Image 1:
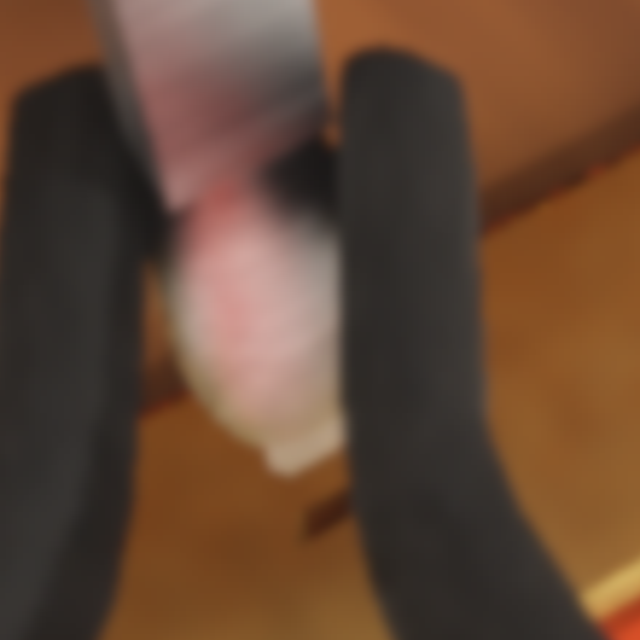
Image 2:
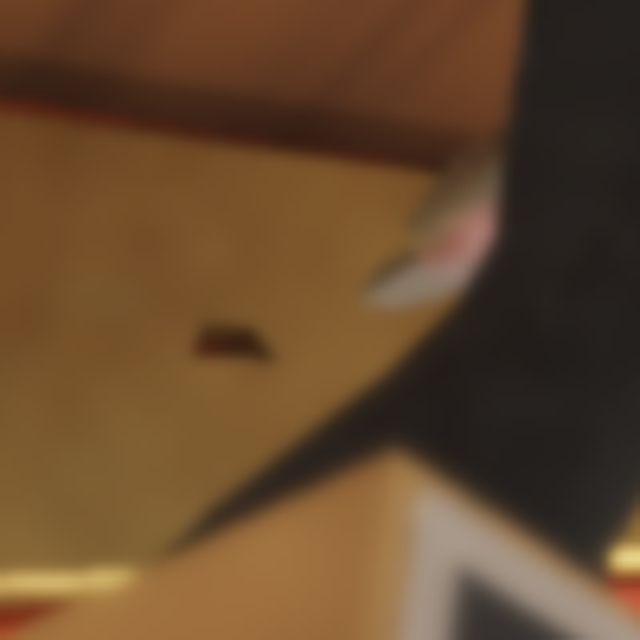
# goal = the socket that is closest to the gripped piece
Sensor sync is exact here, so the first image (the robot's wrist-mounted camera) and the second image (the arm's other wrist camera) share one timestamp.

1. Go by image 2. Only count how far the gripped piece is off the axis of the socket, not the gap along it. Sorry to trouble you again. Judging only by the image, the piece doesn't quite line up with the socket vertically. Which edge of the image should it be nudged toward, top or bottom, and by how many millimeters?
Top, 1 mm

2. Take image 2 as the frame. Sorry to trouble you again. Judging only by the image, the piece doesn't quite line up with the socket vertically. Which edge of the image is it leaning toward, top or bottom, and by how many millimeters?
Bottom, 1 mm

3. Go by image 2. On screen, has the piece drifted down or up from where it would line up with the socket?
Down

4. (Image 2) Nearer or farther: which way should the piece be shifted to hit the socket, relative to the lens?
Farther
